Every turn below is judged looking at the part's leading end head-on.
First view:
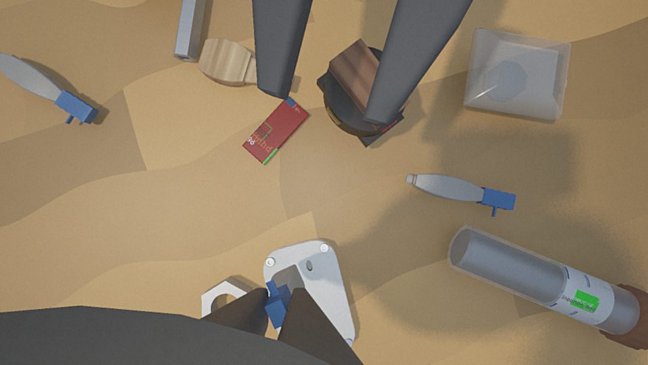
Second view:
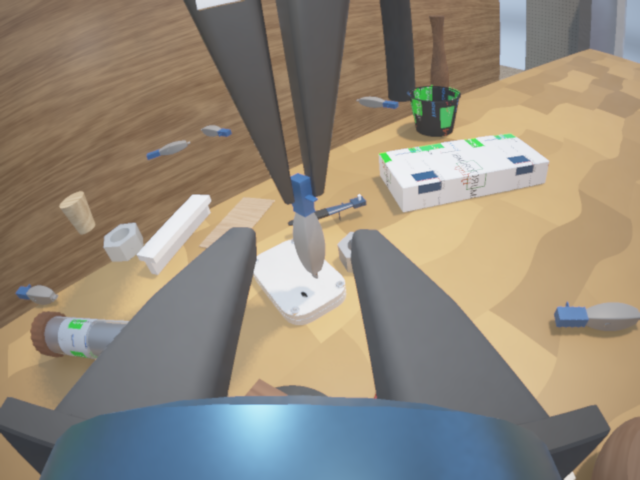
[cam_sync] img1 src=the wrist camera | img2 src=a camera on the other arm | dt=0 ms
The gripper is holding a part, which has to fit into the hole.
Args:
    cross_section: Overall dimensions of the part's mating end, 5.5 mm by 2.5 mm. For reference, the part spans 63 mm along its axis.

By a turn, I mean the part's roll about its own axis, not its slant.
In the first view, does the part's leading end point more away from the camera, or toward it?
Away
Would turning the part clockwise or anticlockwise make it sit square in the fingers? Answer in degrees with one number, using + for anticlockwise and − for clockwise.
+24
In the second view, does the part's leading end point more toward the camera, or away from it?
Away
